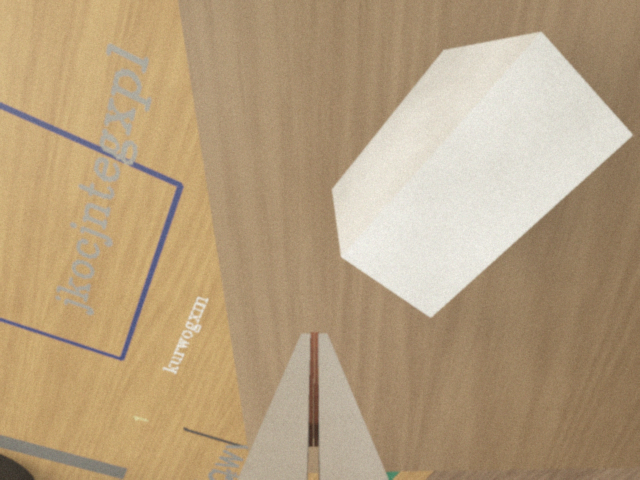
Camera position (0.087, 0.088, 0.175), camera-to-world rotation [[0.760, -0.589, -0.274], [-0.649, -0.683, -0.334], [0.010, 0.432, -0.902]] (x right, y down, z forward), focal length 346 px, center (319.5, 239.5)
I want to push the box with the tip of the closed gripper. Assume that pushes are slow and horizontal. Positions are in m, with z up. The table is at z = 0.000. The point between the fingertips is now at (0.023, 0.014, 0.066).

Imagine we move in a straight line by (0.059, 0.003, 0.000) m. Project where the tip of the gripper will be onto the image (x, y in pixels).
(434, 251)

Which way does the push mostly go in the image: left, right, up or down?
right

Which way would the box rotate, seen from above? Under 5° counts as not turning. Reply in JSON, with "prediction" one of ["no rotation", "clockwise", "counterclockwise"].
{"prediction": "counterclockwise"}

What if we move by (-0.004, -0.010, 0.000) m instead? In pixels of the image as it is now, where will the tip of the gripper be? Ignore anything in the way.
(322, 361)

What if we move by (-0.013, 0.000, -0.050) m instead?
(296, 290)

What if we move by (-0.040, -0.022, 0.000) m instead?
(279, 414)

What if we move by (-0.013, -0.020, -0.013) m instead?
(321, 360)
